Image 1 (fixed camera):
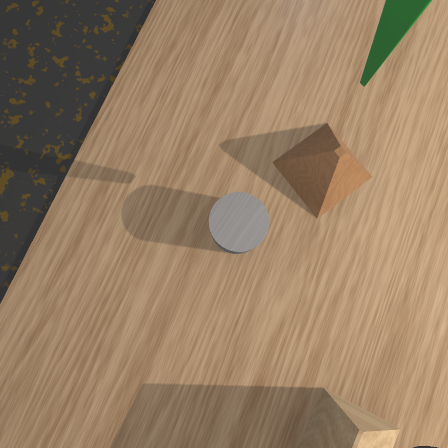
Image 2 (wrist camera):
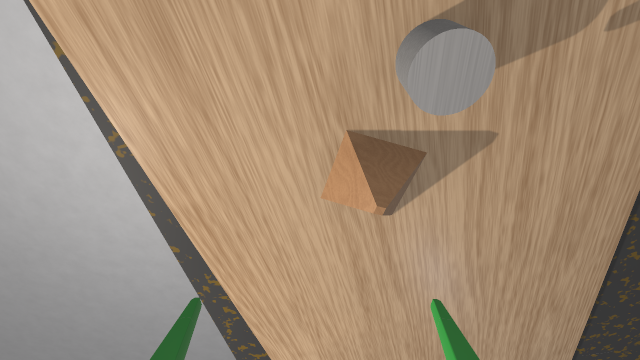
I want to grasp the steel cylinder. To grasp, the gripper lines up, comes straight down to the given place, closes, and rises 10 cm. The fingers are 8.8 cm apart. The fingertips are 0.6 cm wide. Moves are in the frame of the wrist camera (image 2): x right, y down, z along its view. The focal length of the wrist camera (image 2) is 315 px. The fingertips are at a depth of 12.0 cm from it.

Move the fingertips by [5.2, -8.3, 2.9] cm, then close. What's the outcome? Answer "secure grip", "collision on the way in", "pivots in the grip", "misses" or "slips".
slips

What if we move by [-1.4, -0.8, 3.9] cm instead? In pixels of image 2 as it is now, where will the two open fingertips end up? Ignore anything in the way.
[202, 255] and [376, 257]
